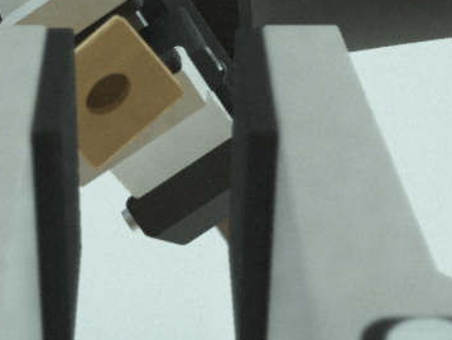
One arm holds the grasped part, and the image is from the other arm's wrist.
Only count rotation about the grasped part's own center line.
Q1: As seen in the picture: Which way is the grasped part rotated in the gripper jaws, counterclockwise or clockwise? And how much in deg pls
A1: counterclockwise, 7°
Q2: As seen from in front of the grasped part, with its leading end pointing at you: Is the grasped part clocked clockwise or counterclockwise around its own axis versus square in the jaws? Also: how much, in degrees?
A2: counterclockwise, 7°
